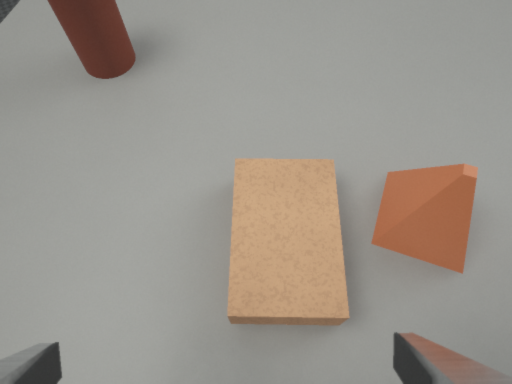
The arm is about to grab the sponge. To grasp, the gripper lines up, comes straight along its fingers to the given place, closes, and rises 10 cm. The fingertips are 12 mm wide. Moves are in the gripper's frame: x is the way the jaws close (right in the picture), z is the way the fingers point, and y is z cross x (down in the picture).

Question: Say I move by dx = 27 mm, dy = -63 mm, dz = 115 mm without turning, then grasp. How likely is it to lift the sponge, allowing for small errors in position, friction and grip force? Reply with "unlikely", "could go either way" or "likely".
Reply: could go either way

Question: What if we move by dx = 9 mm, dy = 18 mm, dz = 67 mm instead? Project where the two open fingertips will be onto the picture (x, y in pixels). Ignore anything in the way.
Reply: (150, 314) and (360, 309)

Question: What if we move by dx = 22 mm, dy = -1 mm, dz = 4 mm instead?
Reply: (131, 346) and (452, 337)
